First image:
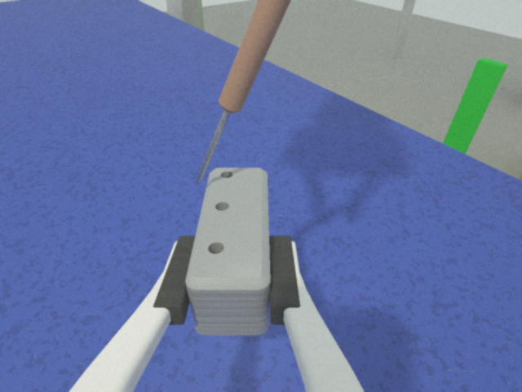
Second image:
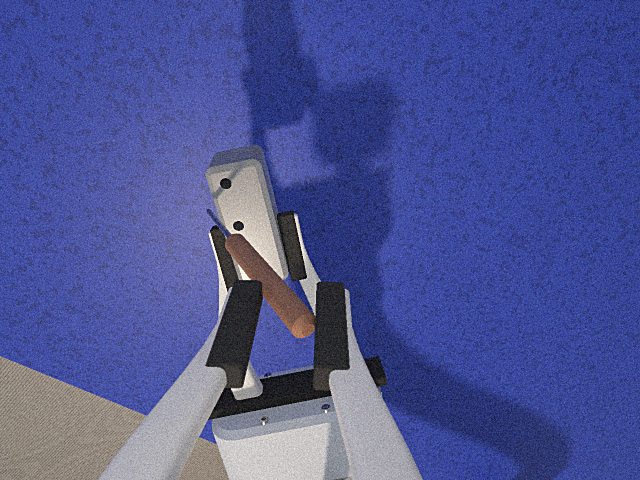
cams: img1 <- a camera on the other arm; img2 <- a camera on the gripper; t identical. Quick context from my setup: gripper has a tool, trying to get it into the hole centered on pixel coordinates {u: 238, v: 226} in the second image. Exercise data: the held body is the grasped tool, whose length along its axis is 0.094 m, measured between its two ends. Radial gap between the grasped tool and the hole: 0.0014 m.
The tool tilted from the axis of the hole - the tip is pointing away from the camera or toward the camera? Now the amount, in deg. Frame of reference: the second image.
away, 9°
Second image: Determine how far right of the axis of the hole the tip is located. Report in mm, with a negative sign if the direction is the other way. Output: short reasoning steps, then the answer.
Tip at [206, 209], hole at [238, 226]
Gap along the axis ≈ 1.6 mm
Pushed straight in, it lands at [207, 207]
Its miss has a component of 34.9 px left
Scale that way ≈ 2.26 px/mm
Offset = 34.9 / 2.26 = 15.4 mm
Final answer: -15.4
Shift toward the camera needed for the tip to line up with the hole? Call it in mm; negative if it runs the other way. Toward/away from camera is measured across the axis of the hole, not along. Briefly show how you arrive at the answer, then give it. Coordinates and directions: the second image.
The second image: tip at [206, 209], hole at [238, 226]
The first image: tip at [196, 184], hole at [222, 206]
Let g be the gap along the axis, d the offset away from the second image's camera, and s the offset to the right in the second image
s ≈ -15.4 mm
In the second image it looks -4.9 mm out along the axis: 0.45 g + 0.89 d + 0.08 s = -4.9
In the first image it looks 9.5 mm out along the axis: 0.79 g - 0.49 d - 0.38 s = 9.5
Solving: g = 1.6 mm, d = -4.9 mm
Final answer: -4.9
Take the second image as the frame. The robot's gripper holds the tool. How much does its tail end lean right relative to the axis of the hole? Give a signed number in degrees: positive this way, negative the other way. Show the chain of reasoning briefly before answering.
Tip at [206, 209]
50 mm back along its center line: [248, 258]
If it were straight, that would be at [184, 268]
The difference has a component of 58.5 px right
At about 2.96 px/mm, that's 58.5 / 2.96 = 19.8 mm
Its tail end leans asin(19.8 / 50) = 23° that way, so its tip points left
Final answer: 23
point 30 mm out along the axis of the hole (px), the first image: [215, 130]
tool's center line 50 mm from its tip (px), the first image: [246, 67]
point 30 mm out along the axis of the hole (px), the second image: [232, 259]
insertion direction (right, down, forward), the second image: [-0.09, -0.47, 0.88]
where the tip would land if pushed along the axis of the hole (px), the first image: [196, 187]
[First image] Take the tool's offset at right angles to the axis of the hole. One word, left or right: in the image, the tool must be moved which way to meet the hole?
right
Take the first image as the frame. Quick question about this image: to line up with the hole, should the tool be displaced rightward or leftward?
It should be displaced rightward.
